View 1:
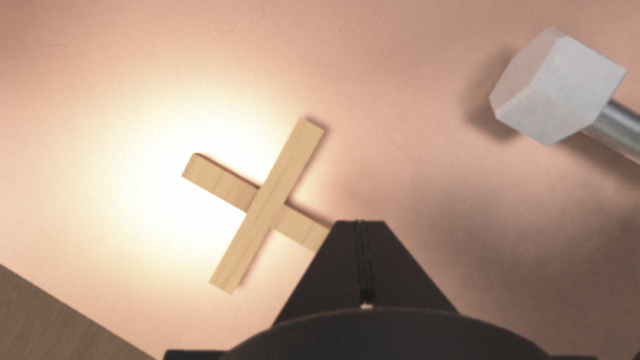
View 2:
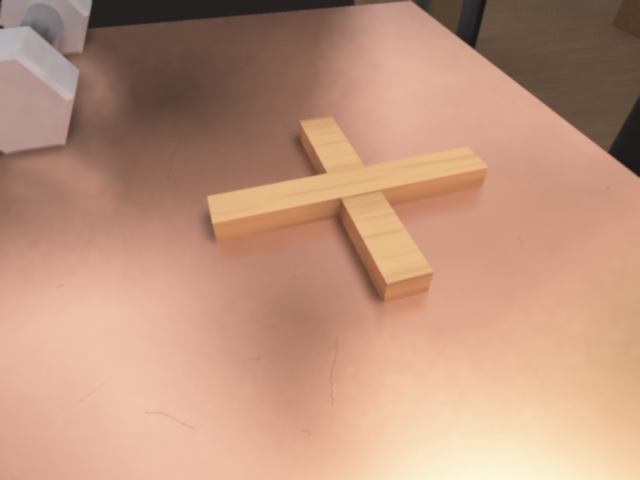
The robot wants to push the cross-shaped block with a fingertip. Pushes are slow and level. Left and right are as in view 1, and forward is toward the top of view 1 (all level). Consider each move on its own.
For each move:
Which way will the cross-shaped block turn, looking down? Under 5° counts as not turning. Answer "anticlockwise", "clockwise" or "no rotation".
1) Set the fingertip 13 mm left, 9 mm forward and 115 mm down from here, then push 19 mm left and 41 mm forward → anticlockwise
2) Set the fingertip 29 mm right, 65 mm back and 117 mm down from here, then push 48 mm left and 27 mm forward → no rotation
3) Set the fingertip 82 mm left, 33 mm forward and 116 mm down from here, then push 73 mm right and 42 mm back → clockwise
